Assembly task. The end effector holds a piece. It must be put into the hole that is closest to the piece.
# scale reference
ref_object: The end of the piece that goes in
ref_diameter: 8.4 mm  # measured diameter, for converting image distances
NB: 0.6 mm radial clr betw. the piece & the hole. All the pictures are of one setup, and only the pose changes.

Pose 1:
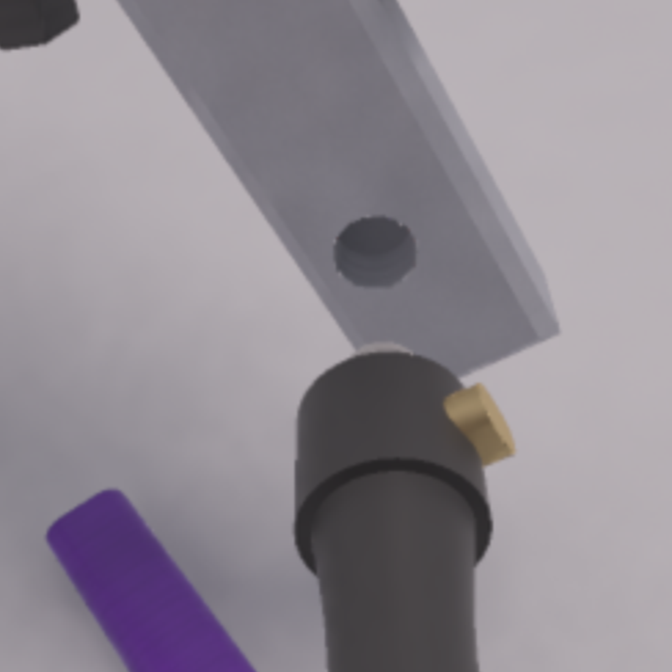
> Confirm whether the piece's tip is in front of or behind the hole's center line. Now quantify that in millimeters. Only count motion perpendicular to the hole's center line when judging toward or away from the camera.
0 mm
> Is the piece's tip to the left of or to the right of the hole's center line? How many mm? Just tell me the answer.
0 mm
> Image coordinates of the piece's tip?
(382, 375)
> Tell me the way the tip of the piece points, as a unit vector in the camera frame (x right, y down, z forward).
[-0.02, -0.61, 0.79]

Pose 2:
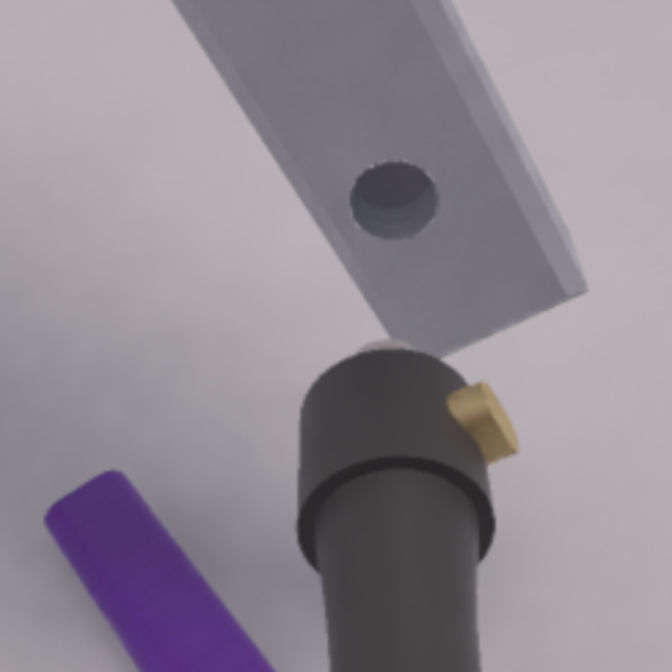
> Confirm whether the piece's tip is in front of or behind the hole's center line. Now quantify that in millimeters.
behind, 8 mm
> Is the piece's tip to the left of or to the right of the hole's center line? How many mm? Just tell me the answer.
left, 2 mm
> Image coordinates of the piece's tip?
(385, 371)
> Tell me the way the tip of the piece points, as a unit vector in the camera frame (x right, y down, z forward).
[-0.02, -0.61, 0.79]

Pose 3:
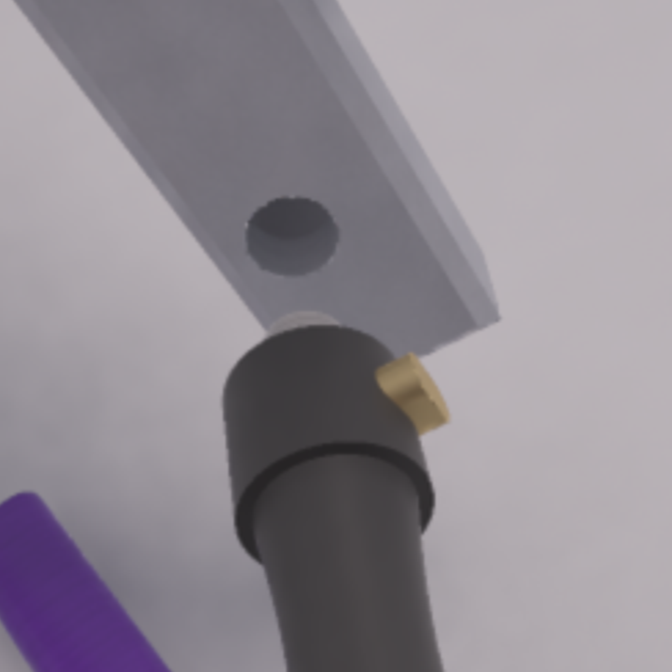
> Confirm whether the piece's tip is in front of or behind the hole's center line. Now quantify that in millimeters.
behind, 5 mm
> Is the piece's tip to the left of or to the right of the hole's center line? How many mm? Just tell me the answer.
0 mm
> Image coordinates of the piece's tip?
(303, 343)
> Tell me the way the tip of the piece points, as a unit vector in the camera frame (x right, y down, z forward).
[-0.15, -0.66, 0.73]

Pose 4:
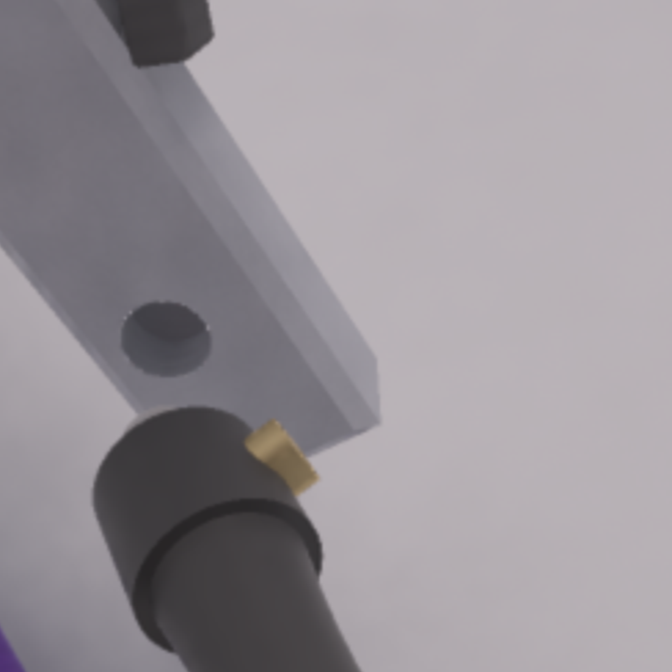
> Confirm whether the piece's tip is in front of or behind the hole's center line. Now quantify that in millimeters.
behind, 3 mm
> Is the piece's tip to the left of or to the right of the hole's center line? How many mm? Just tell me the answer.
right, 1 mm
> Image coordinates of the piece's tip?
(160, 440)
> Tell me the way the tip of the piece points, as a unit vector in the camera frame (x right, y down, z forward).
[-0.39, -0.50, 0.78]

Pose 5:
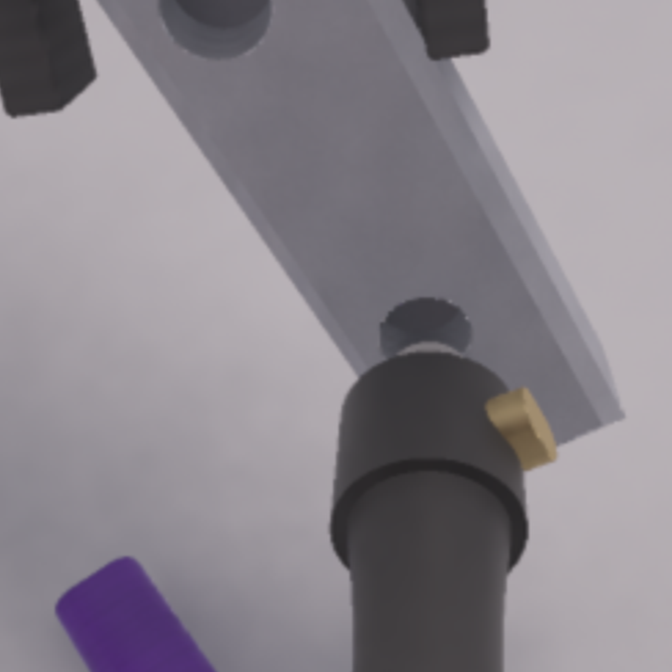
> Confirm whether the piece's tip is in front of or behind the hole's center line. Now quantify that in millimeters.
behind, 1 mm
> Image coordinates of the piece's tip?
(429, 375)
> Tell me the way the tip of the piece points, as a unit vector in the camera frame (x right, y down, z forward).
[0.05, -0.61, 0.79]
